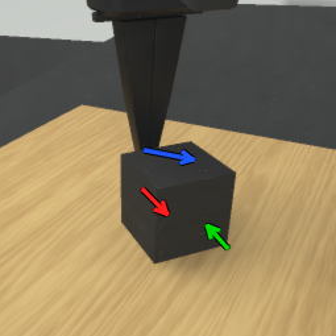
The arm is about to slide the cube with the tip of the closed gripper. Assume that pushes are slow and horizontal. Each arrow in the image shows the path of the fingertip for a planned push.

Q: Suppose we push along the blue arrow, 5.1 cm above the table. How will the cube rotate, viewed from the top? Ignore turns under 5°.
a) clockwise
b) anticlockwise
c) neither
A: a
